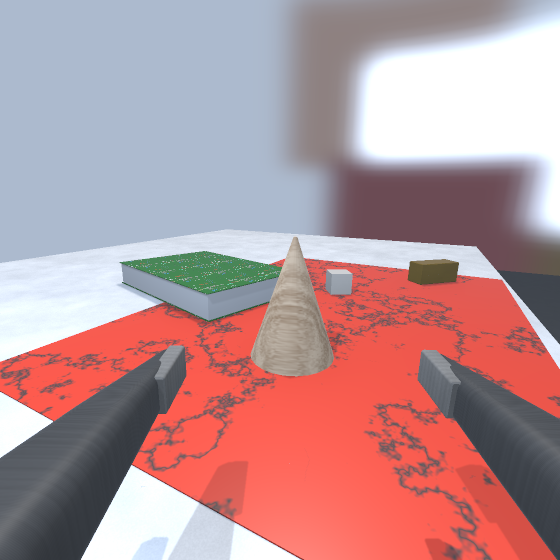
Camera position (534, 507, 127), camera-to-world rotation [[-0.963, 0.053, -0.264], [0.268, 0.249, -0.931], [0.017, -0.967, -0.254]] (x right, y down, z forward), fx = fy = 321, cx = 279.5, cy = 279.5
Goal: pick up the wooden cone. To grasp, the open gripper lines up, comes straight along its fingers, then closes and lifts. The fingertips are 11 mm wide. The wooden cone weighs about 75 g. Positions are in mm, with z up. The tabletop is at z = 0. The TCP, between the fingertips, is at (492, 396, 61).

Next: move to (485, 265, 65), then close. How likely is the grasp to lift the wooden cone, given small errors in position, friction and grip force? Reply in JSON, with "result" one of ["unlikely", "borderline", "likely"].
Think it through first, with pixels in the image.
Open fingertips: (196, 275) and (316, 277)
Their height above the table: 65 mm
Way in: clear.
The fingers overlap it by 17 mm from their tips.
Width at the pads: 28 mm
Once gripped, the pads press on it about 20° from head-on.
Weight: about 75 g
Center of mass: (292, 325)
The pads can hold that.
Answer: {"result": "likely"}

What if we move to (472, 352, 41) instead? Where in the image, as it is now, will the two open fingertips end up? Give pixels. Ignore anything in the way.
(226, 352) and (393, 354)

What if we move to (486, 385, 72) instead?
(199, 325) and (418, 329)

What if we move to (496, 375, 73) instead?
(175, 316) and (384, 320)

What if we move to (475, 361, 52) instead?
(221, 341) and (399, 344)

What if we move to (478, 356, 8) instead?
(217, 408) and (382, 411)

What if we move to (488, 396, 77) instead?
(195, 324) and (433, 328)

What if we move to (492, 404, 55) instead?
(186, 387) and (431, 390)
